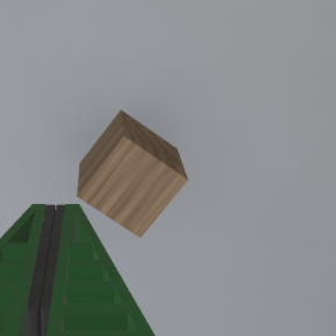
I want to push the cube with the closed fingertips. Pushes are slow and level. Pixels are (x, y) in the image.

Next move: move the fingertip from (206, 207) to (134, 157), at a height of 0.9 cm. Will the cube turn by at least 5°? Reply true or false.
true
